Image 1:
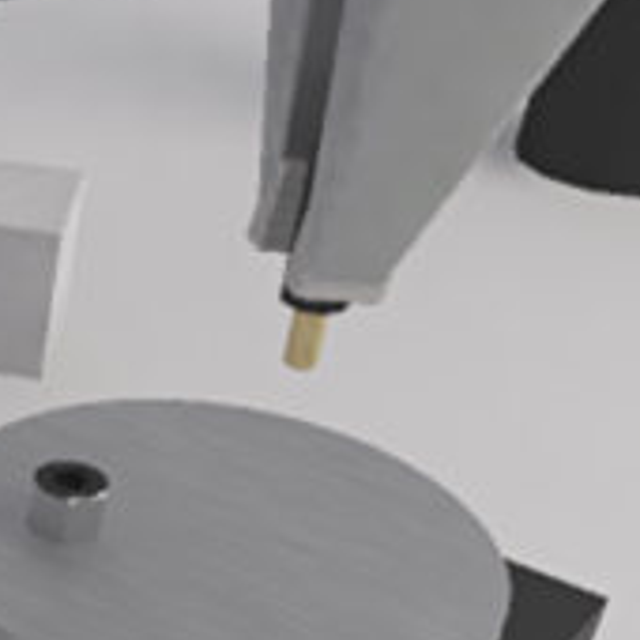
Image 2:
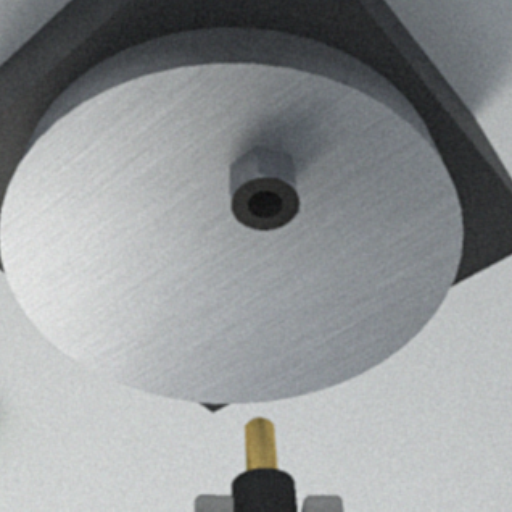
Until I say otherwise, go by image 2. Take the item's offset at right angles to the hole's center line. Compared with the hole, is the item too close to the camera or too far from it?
Too far

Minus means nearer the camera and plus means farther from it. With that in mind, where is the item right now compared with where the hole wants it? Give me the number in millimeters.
+34.3 mm

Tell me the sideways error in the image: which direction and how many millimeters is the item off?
Left, 3.2 mm
